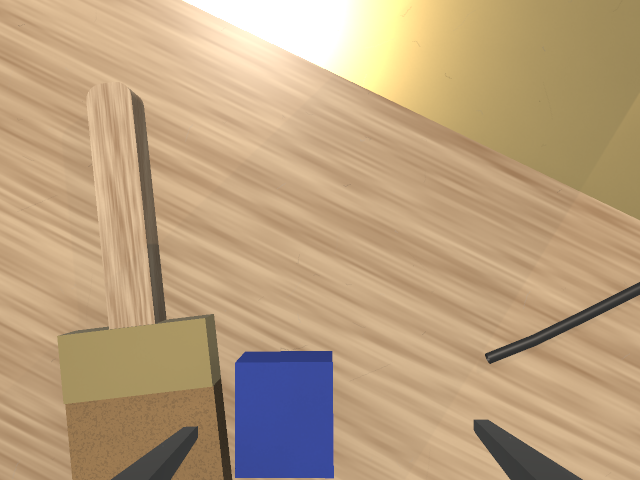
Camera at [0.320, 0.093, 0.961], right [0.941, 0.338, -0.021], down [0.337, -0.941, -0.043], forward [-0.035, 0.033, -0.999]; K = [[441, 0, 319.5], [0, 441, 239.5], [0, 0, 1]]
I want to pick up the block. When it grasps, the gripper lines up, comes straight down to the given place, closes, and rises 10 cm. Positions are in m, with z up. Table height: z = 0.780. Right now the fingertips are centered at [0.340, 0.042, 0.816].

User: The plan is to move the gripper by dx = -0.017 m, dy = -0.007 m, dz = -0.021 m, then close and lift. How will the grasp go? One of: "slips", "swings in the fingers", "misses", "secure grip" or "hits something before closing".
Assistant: secure grip
